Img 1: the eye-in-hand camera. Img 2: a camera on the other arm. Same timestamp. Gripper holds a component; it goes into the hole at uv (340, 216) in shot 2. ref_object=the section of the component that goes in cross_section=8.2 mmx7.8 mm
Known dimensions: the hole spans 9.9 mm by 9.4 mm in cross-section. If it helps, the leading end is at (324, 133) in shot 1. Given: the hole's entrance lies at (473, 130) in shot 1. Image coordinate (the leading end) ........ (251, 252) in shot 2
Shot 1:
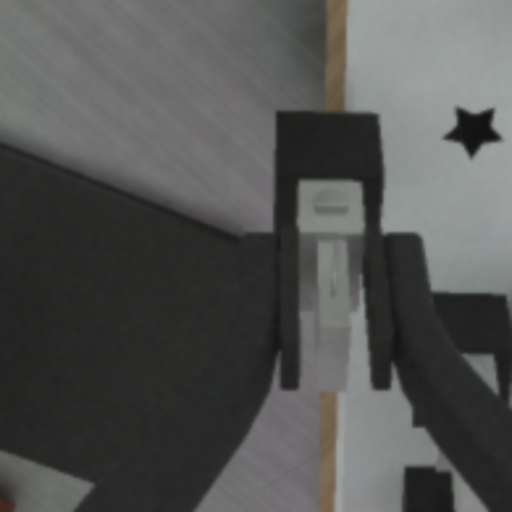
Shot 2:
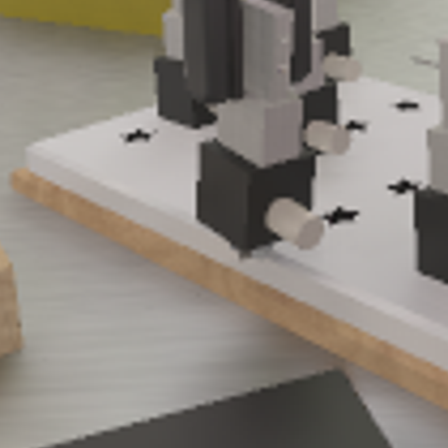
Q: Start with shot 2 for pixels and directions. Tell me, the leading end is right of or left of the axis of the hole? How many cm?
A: 1.8 cm left
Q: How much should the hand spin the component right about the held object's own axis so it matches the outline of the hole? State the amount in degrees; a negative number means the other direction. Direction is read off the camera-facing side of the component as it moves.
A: 2
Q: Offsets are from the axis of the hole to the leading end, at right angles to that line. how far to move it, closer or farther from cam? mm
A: farther, 15 mm
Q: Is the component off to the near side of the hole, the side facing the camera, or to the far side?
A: near
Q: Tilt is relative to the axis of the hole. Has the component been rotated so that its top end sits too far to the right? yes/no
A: yes
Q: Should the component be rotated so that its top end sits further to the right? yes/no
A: no
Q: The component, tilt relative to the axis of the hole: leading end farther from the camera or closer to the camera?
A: farther
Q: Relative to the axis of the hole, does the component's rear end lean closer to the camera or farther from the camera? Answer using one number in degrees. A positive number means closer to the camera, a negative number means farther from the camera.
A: 4
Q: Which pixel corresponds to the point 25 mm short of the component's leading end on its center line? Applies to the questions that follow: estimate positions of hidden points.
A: (258, 132)
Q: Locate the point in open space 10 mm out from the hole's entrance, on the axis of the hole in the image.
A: (337, 171)
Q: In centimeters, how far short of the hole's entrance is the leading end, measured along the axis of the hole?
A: 0.1 cm
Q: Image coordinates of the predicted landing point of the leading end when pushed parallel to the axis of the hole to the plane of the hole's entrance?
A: (252, 257)
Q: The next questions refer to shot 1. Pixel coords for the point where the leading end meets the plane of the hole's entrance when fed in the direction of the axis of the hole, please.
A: (324, 130)
